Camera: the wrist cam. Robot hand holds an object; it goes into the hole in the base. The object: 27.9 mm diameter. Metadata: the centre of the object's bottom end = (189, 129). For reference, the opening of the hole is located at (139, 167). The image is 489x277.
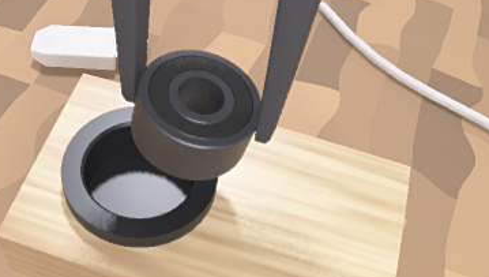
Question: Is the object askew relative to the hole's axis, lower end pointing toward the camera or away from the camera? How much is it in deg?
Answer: away, 1°

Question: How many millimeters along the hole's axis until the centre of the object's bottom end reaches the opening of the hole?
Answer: 16.4 mm

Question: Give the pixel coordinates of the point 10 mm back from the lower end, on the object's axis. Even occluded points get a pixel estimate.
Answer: (198, 103)

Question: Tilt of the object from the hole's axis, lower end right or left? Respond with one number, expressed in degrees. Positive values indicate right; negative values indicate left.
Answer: -9

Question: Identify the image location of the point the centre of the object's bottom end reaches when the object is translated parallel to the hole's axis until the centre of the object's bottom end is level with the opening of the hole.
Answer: (185, 168)

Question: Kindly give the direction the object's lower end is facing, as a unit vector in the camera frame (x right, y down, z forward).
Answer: [-0.10, 0.52, 0.85]

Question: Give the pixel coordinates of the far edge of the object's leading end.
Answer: (190, 84)
